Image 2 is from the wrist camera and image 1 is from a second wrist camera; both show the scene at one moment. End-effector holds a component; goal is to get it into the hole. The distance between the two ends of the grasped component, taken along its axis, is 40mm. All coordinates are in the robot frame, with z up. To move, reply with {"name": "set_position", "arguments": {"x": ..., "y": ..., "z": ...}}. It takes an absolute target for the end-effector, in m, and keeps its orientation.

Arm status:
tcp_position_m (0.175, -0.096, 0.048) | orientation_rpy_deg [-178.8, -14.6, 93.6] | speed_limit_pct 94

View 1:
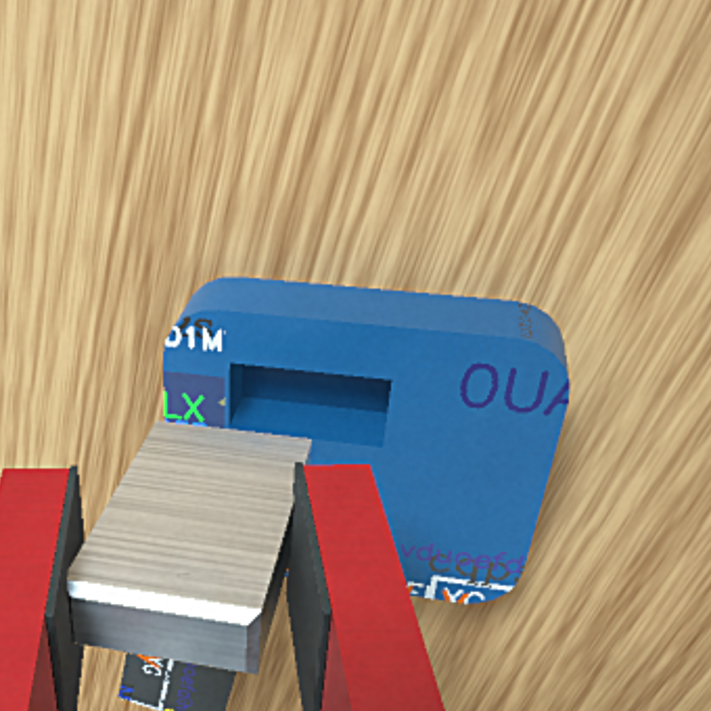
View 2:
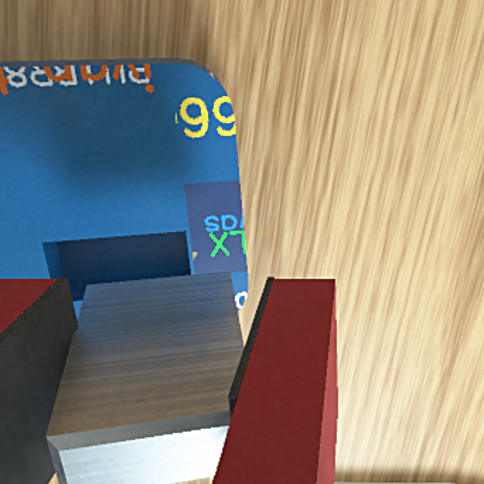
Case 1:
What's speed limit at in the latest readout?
94%
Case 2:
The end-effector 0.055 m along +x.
{"name": "set_position", "arguments": {"x": 0.230, "y": -0.096, "z": 0.048}}
